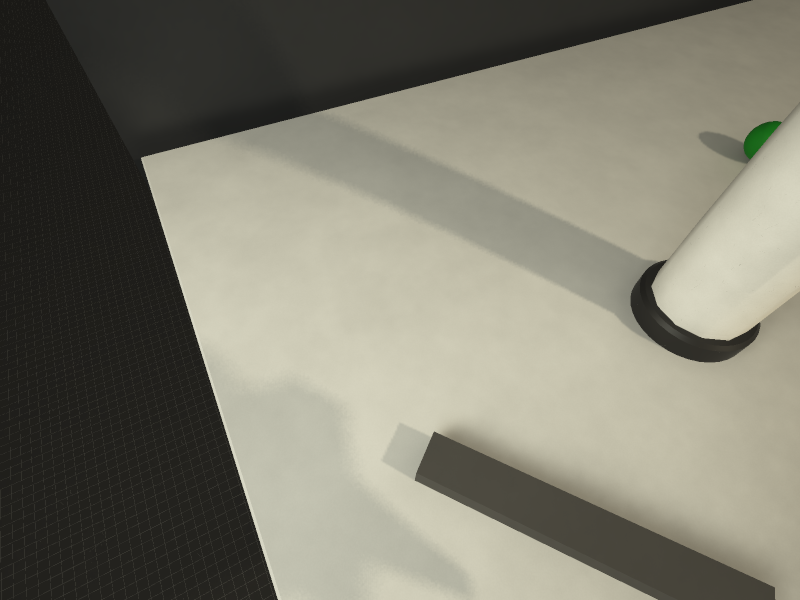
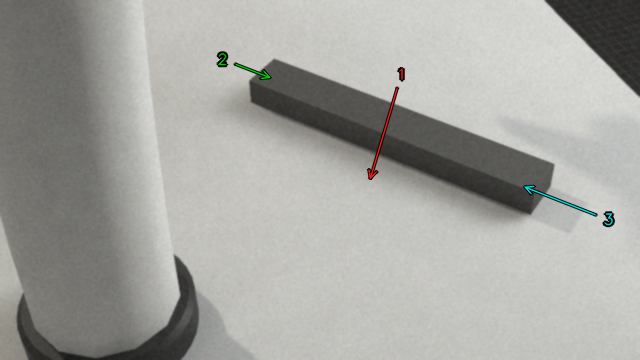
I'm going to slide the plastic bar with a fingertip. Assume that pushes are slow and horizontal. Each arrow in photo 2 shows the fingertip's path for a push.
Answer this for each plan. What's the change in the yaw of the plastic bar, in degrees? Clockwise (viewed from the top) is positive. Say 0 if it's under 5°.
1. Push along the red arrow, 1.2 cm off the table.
-32
